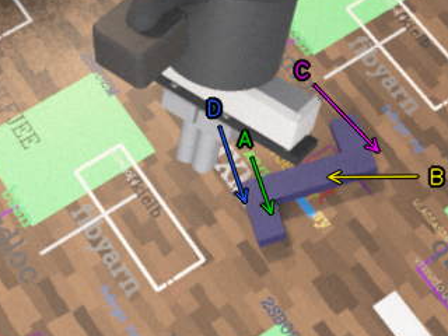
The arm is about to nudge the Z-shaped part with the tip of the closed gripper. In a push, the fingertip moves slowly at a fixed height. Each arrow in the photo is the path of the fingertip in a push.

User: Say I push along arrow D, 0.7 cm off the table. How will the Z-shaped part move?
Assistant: It slides, and turns counterclockwise by about 20° (seen from above).
